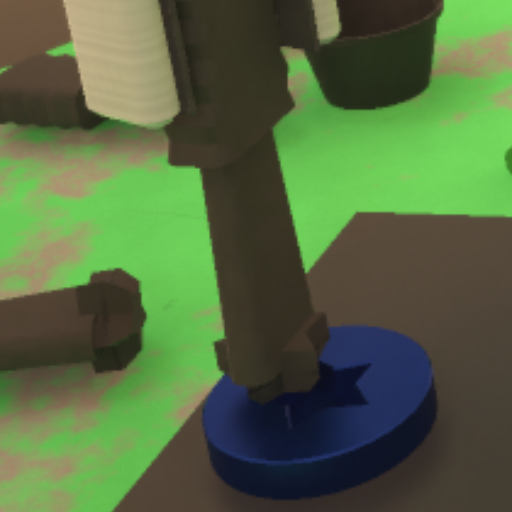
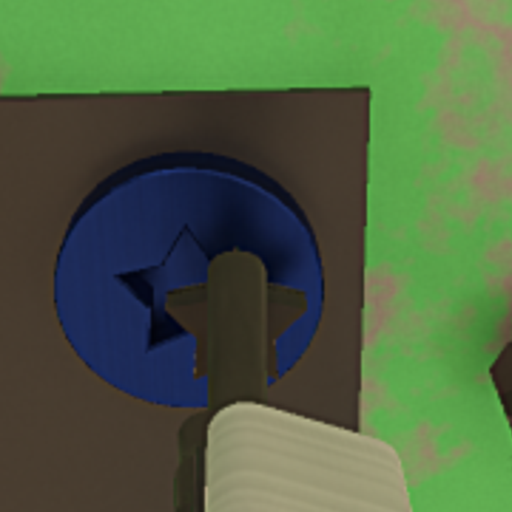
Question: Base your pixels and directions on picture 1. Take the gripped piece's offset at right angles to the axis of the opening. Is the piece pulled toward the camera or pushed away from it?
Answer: pushed
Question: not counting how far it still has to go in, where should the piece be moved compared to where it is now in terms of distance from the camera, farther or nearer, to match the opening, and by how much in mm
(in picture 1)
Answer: nearer, 3.6 mm
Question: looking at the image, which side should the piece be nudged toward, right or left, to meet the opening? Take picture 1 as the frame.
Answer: right
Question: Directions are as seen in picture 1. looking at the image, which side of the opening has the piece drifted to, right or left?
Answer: left
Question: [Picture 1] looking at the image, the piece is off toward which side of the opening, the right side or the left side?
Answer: the left side
